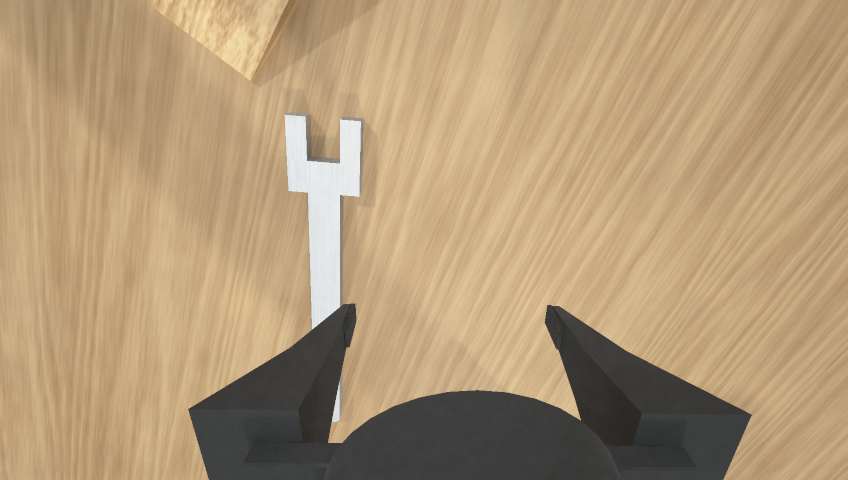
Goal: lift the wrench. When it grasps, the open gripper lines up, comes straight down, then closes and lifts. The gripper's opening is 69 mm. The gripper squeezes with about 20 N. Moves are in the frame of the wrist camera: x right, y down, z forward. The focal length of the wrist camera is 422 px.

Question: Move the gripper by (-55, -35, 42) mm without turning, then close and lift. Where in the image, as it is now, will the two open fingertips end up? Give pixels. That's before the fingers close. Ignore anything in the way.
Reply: (251, 220) and (399, 221)

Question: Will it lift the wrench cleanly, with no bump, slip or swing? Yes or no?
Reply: Yes

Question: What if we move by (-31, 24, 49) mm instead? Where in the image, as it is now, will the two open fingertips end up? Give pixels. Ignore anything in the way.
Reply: (307, 345) and (451, 346)

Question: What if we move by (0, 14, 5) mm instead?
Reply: (358, 346) and (541, 347)
